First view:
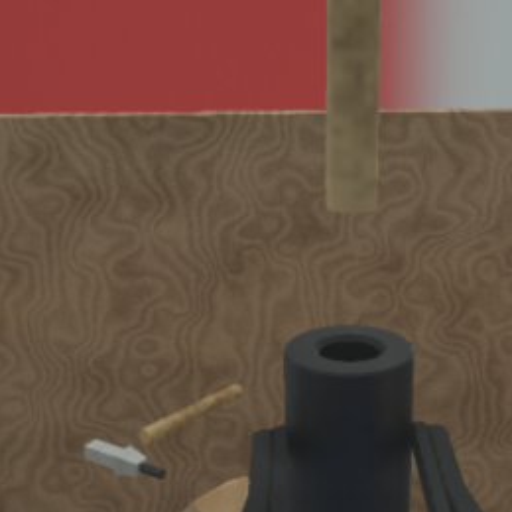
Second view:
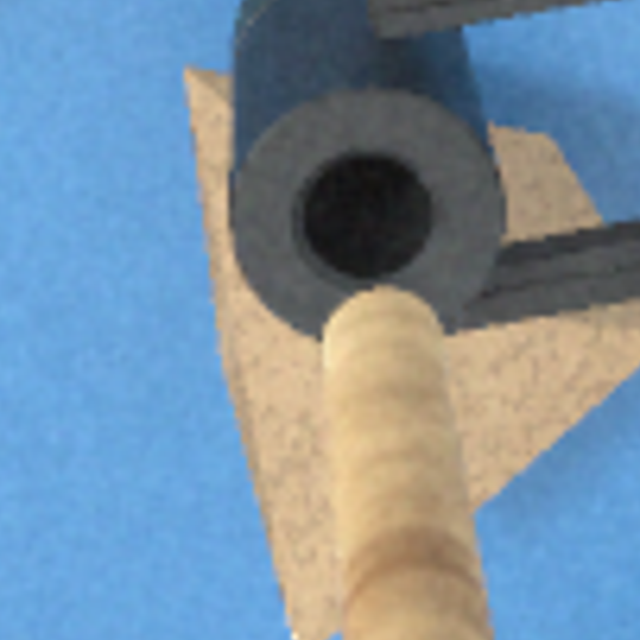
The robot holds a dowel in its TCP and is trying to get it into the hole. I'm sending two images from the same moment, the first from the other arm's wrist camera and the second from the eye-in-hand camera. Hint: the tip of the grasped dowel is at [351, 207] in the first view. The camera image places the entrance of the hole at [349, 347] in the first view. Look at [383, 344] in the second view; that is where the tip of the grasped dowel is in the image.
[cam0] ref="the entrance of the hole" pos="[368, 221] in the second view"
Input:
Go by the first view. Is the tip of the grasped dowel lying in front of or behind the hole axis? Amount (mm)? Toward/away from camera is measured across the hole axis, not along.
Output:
0 mm
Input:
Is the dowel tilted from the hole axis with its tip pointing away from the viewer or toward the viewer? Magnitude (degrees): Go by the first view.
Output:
0 degrees
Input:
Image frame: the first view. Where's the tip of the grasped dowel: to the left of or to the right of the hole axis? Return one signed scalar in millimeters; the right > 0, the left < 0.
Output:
0
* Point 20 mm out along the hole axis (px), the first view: [350, 231]
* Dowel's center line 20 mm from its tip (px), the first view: [352, 83]
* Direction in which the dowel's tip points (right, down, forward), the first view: [-0.02, 0.98, 0.19]
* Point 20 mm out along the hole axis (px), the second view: [380, 322]
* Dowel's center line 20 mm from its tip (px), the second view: [398, 472]
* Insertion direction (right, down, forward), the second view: [-0.06, -0.25, 0.97]
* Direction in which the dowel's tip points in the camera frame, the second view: [-0.06, -0.25, 0.97]
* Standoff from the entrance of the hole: 24 mm
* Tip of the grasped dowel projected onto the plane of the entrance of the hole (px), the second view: [368, 221]
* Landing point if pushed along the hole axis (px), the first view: [349, 347]
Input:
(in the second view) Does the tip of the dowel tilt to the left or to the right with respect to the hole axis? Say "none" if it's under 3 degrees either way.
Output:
none
